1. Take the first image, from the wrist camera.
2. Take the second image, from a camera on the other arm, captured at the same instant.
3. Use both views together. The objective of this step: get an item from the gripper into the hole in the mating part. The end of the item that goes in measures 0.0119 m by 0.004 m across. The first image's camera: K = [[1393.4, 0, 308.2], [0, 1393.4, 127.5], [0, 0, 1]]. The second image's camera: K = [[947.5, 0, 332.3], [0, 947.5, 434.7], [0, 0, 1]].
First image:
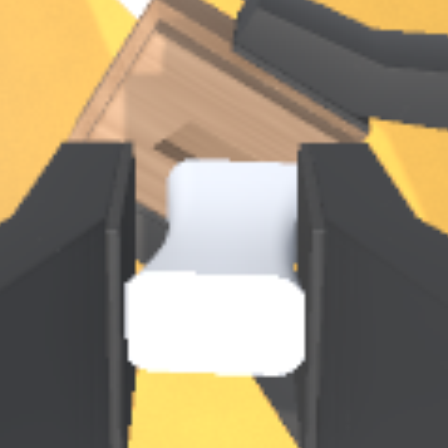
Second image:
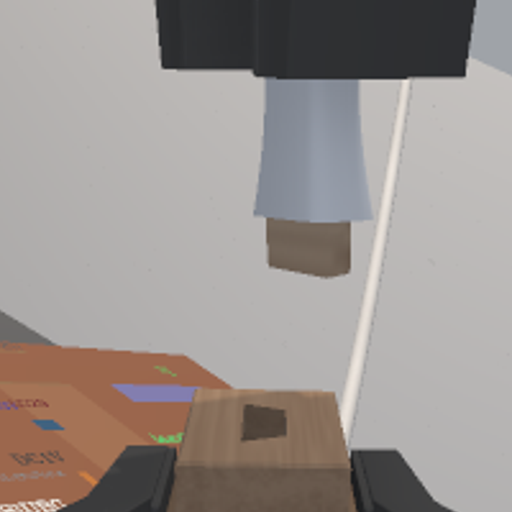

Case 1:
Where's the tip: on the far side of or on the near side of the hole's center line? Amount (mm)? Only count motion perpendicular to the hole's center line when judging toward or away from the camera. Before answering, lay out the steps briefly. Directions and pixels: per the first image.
The first image: tip at (246, 183), hole at (214, 159)
The second image: tip at (312, 271), hole at (264, 422)
Let g be the gap along the axis, d the offset away from the first image's camera, and s the offset to the right in the first image
s ≈ 3.5 mm
In the first image it looks 1.8 mm out along the axis: 0.3 g + 0.95 d - 0.04 s = 1.8
In the second image it looks 16.2 mm out along the axis: 0.95 g - 0.14 d - 0.29 s = 16.2
Solving: g = 17.6 mm, d = -3.5 mm
Answer: Near side, 3.5 mm

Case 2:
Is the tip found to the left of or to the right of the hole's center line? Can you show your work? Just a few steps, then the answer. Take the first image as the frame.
Tip at (246, 183), hole at (214, 159)
Gap along the axis ≈ 17.6 mm
Pushed straight in, it lands at (249, 132)
Its miss has a component of 32.0 px right
Scale that way ≈ 9.07 px/mm
Offset = 32.0 / 9.07 = 3.5 mm
Answer: Right

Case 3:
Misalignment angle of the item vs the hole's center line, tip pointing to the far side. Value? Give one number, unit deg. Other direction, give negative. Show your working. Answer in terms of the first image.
If it were straight, the item would be seen about 18° from end-on
It's seen about 19° from end-on
Its tail end leans 19 - 18 = 1° to the far side, so its tip points to the near side
Answer: -1

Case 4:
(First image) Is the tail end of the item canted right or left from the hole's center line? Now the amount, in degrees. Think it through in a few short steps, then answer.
Tip at (246, 183)
30 mm back along its center line: (217, 309)
If it were straight, that would be at (239, 306)
The difference has a component of 22.5 px left
At about 12.95 px/mm, that's 22.5 / 12.95 = 1.7 mm
Its tail end leans asin(1.7 / 30) = 3° that way, so its tip points right
Answer: Left, 3°

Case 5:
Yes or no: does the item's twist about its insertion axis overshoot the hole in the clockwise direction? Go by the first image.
No

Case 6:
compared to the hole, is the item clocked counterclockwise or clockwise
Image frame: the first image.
counterclockwise
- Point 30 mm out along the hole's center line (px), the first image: (201, 260)
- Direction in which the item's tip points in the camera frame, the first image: [0.03, -0.29, 0.96]
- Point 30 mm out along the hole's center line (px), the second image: (269, 147)
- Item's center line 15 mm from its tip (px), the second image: (311, 123)
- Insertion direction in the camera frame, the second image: [-0.04, 0.94, 0.33]
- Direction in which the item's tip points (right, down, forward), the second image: [0.00, 0.96, 0.29]
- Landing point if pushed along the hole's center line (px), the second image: (306, 427)

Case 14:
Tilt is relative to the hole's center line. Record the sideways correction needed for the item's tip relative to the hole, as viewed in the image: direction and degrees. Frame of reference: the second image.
Left, 2°

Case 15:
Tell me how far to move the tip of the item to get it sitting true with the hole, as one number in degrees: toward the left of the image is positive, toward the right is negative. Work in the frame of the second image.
2°
